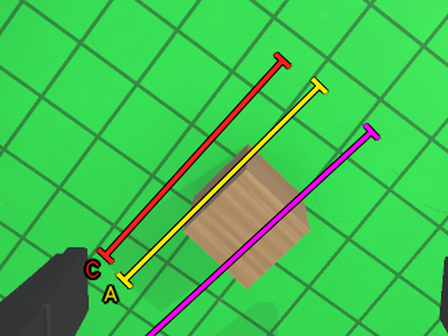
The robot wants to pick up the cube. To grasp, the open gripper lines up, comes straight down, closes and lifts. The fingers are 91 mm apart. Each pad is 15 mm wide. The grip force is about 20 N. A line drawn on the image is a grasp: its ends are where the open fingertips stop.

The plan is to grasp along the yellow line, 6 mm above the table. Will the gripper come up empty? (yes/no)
no
